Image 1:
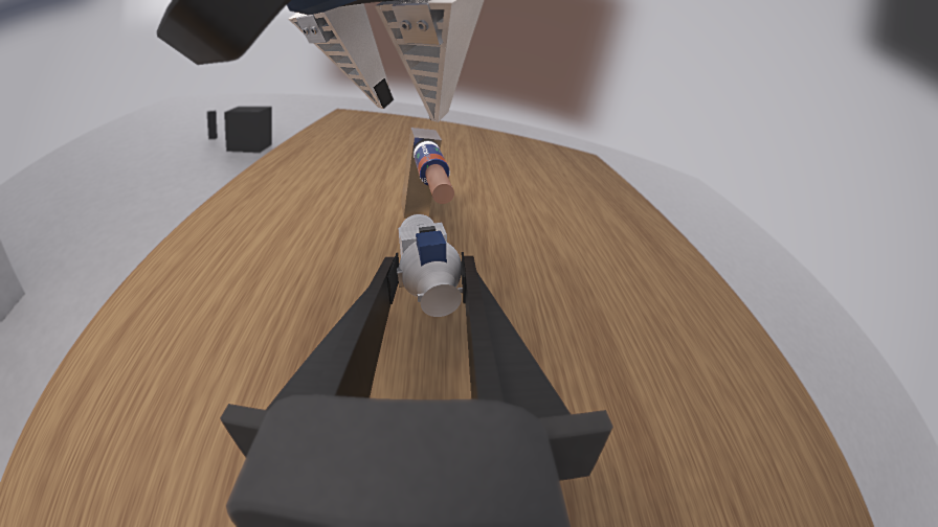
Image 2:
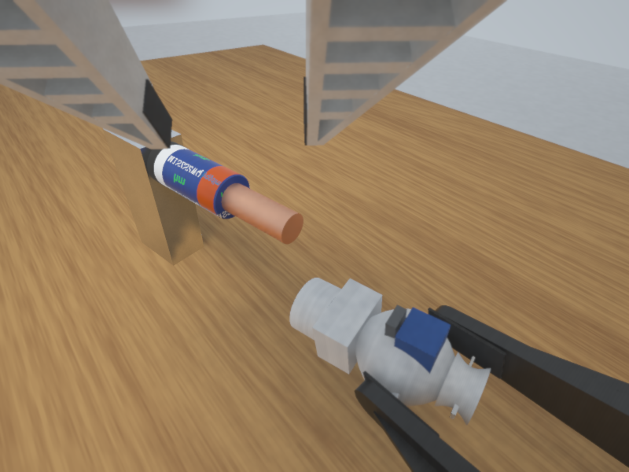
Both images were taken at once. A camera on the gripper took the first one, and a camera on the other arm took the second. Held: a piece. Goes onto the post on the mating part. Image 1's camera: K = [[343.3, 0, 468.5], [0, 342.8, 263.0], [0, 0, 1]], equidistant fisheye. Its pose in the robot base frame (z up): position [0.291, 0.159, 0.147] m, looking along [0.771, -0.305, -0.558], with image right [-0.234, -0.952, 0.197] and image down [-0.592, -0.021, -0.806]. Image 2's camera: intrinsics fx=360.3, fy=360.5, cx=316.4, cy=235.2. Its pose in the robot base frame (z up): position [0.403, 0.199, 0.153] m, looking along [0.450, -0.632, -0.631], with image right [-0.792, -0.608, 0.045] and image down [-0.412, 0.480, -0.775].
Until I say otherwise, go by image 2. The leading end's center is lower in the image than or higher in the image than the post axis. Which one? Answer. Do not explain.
lower
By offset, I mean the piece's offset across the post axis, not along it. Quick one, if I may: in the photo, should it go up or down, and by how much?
Up, 22 mm
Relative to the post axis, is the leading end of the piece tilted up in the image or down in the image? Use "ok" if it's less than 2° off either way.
down
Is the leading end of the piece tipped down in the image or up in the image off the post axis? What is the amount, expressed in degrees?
down, 4°
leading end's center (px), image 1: [417, 230]
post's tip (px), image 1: [443, 194]
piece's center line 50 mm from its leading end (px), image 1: [435, 283]
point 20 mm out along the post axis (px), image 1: [449, 209]
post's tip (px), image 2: [292, 229]
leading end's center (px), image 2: [306, 302]
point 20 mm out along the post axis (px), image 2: [333, 250]
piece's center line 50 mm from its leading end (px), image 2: [437, 374]
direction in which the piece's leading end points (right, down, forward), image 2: [-0.82, -0.35, 0.46]
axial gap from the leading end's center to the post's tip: 2.1 cm
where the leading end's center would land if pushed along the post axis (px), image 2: [265, 276]
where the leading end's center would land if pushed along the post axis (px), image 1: [413, 213]
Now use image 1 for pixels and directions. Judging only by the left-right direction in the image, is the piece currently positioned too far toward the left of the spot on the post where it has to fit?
Yes
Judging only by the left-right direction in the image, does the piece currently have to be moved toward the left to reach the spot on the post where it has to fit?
No
